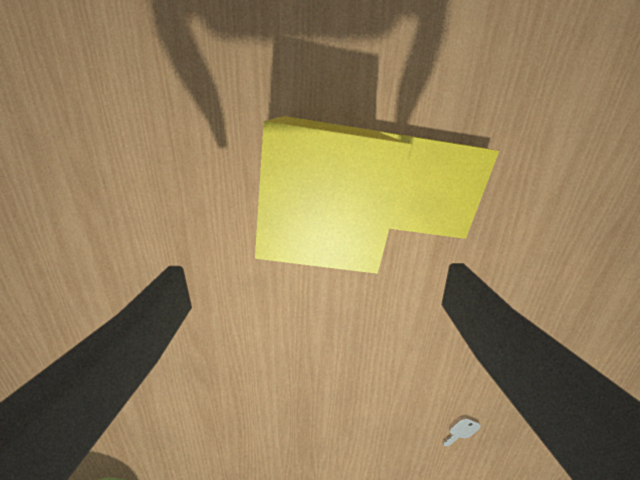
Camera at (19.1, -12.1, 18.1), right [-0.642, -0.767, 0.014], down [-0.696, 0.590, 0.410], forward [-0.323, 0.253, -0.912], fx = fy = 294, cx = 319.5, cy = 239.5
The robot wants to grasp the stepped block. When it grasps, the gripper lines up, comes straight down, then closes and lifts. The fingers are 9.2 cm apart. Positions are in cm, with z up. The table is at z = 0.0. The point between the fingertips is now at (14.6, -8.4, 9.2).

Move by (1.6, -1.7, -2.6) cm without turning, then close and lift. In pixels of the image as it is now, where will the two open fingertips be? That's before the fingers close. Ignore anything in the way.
(209, 205) and (435, 203)

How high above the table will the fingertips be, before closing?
6.7 cm

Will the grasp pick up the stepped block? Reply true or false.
true
